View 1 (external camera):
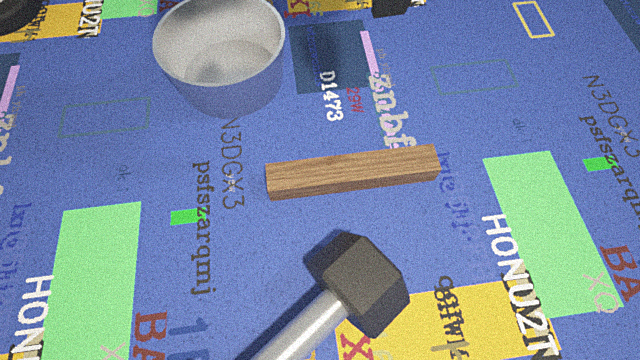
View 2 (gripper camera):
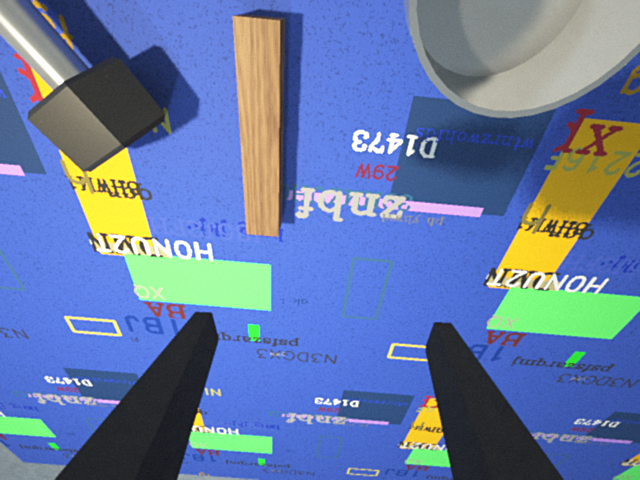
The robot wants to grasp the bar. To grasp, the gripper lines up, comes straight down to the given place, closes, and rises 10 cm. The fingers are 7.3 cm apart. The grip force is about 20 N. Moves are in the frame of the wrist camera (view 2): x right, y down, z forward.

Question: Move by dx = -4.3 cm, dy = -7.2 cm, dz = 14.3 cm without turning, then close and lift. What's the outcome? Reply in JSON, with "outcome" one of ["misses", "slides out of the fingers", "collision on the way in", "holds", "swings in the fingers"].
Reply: {"outcome": "holds"}

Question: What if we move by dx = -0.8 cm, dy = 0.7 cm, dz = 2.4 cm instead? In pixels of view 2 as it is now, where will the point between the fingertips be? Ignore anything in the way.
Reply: [301, 329]

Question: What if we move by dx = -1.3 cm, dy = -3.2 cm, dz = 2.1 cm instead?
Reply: [288, 236]

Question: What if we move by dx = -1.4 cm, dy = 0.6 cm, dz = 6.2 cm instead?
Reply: [295, 309]

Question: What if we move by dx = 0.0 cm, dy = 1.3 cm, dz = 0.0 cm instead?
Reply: [321, 366]
